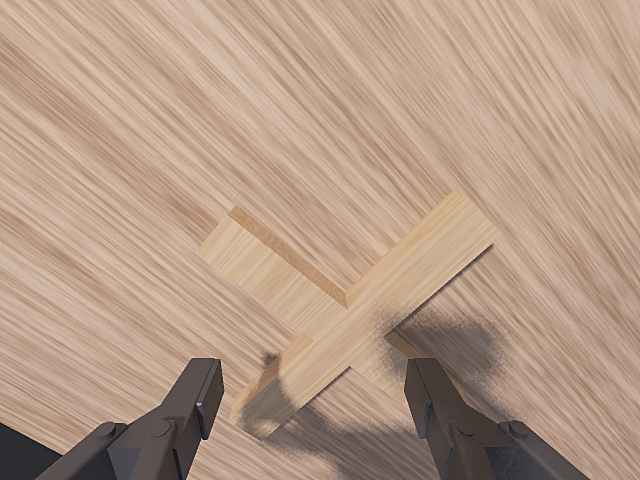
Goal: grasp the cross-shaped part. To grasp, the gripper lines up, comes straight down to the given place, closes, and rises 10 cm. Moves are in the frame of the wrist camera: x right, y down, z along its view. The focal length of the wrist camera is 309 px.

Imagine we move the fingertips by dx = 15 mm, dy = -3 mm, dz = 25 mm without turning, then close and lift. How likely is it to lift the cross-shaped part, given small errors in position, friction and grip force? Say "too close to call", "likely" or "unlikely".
unlikely
